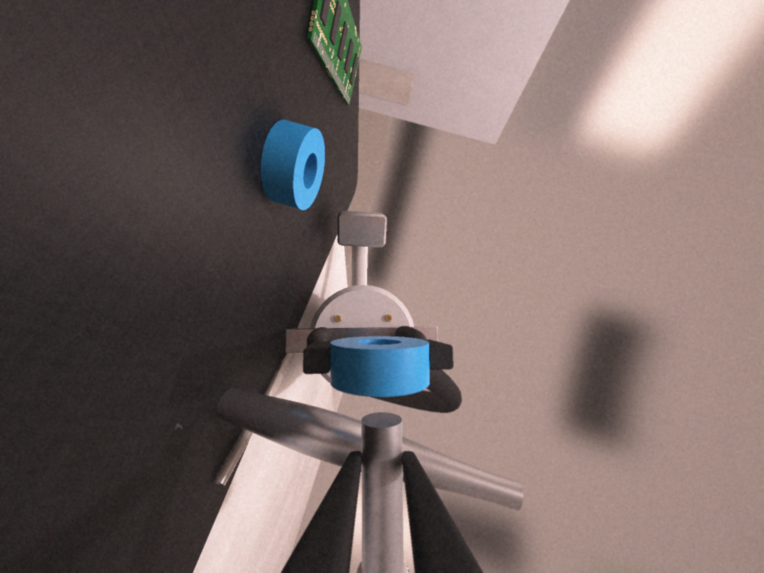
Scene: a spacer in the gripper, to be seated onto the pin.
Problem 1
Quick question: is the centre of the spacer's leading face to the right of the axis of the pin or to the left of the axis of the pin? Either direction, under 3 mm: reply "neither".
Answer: neither
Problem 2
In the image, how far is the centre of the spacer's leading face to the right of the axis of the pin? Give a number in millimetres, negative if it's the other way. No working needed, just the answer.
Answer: -1
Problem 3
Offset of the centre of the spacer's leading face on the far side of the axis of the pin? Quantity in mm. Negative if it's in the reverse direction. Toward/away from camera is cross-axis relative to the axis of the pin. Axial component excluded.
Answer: 5
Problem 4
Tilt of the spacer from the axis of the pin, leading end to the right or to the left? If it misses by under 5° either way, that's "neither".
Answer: neither
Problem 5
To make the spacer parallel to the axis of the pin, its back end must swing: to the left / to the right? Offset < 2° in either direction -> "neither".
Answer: neither
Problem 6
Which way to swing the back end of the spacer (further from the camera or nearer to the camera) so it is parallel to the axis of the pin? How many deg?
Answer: 1° further
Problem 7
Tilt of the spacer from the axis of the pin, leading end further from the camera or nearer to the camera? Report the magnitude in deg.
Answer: 1° further
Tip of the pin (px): (381, 419)
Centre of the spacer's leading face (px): (379, 381)
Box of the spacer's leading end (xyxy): [330, 370, 428, 397]
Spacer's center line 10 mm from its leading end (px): (379, 352)
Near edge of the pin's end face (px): (381, 427)
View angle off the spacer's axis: 75°
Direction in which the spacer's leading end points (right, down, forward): [0.00, 1.00, -0.06]
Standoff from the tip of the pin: 11 mm
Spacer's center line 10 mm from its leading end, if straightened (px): (379, 352)
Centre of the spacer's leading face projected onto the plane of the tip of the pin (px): (380, 413)
